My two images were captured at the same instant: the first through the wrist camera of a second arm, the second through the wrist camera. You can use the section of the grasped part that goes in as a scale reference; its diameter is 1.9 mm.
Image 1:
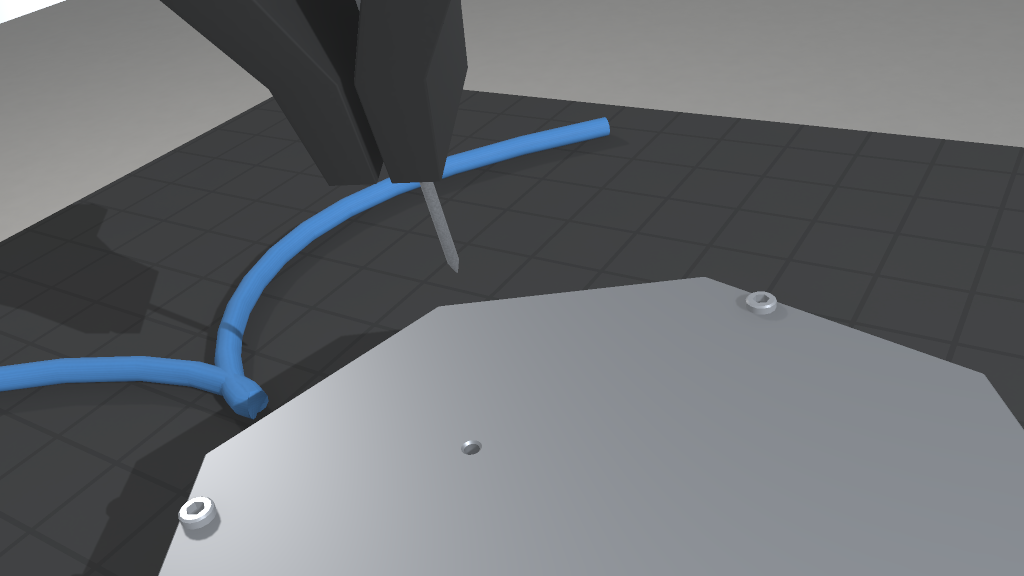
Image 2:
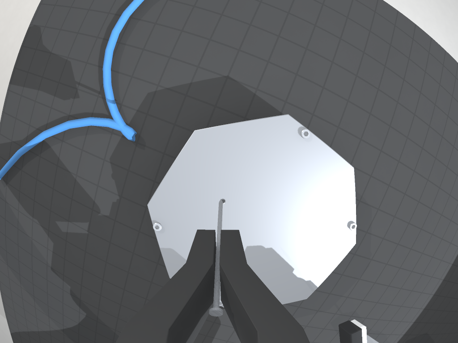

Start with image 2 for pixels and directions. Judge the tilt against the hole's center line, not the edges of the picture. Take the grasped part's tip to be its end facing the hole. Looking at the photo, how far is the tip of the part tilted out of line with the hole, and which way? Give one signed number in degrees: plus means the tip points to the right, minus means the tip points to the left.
-2°
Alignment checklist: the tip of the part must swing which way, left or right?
right
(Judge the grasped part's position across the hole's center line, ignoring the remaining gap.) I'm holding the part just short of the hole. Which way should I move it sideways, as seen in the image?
Right.
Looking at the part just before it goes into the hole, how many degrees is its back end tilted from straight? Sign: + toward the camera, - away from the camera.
-18°
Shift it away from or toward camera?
Away
